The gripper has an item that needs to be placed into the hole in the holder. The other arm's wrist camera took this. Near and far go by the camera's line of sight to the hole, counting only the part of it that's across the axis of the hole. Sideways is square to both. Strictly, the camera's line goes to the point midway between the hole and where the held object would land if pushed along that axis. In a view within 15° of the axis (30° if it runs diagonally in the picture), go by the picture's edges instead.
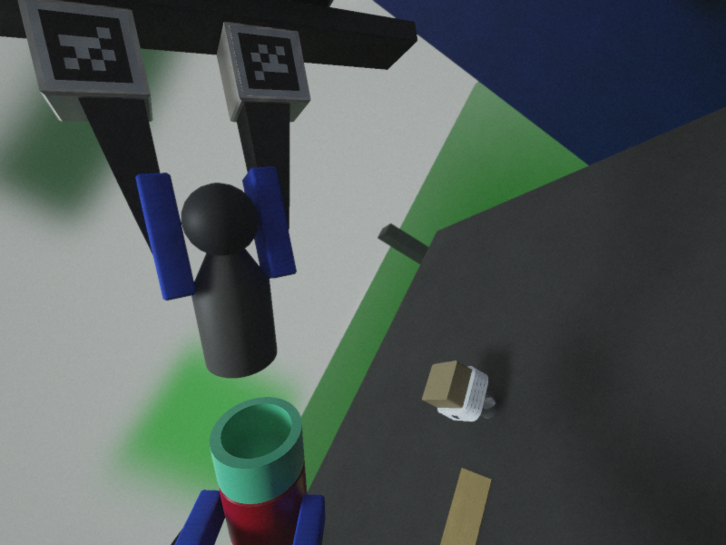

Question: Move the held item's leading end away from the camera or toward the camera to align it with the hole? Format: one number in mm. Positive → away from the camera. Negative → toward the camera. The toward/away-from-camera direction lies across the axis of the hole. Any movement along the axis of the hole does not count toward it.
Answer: -5.2
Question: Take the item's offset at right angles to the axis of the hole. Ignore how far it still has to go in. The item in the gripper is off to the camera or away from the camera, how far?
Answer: Away from the camera, 5.2 mm.
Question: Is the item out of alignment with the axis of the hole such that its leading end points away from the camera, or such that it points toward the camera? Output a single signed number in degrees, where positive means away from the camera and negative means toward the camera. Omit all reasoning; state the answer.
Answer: 0
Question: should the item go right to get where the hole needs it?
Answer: yes
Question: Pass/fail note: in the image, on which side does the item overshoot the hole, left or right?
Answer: Left
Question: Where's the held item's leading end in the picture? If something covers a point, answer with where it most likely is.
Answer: [242, 357]
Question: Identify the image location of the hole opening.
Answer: [257, 428]
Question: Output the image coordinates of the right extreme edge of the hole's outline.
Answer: [291, 419]
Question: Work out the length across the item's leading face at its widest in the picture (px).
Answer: 69
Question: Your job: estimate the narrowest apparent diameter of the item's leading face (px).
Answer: 37
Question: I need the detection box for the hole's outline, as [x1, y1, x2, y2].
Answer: [220, 403, 291, 458]
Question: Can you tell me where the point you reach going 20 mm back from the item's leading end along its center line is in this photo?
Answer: [231, 286]
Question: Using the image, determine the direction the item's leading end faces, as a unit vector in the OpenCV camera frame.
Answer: [0.00, 0.92, 0.39]
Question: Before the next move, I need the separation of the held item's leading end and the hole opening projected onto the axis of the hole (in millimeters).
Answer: 20.1
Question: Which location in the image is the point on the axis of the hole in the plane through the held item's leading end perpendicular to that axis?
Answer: [248, 368]
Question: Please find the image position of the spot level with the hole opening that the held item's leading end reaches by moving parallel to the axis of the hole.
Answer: [251, 416]
